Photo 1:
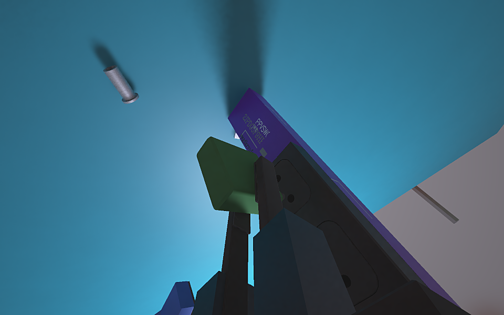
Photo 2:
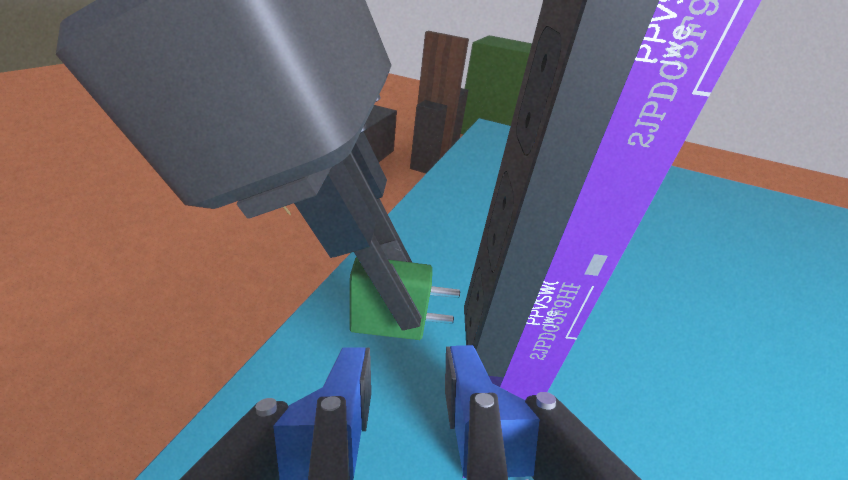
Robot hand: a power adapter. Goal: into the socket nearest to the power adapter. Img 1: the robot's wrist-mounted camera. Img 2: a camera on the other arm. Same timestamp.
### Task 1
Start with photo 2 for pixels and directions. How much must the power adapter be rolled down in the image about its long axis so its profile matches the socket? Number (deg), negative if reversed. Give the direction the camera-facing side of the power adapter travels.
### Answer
0
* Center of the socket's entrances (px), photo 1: [284, 188]
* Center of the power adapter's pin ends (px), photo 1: [275, 186]
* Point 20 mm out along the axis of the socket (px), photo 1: [265, 183]
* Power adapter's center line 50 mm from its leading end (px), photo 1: [216, 170]
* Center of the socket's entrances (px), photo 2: [474, 309]
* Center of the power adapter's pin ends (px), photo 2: [456, 307]
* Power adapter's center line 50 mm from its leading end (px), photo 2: [358, 295]
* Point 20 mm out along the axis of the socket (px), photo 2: [435, 304]
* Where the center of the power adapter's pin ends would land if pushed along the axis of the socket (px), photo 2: [474, 309]
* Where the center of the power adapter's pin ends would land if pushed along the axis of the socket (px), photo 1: [283, 188]
